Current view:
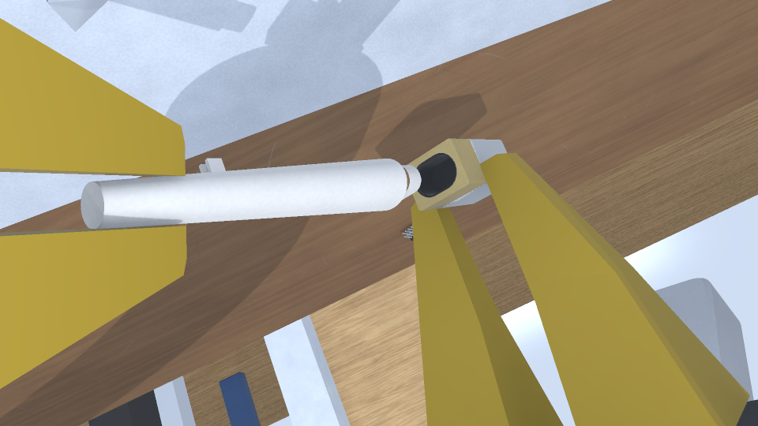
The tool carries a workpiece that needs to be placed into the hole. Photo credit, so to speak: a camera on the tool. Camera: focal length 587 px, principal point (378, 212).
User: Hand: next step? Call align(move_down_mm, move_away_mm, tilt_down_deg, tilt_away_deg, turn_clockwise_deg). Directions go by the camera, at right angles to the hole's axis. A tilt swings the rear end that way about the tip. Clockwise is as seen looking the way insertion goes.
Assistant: align(-1.4, -2.3, 0, 0, 0)

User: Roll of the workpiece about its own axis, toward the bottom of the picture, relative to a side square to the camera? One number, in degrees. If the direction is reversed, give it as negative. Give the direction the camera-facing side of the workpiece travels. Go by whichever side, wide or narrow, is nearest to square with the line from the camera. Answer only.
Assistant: -23

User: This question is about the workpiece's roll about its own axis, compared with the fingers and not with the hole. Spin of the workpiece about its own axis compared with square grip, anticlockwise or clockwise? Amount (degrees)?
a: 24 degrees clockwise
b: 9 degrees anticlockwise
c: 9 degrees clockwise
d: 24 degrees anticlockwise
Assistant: d
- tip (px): (404, 183)
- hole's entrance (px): (434, 175)
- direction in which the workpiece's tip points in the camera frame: [0.65, -0.08, 0.76]
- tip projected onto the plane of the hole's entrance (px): (427, 181)
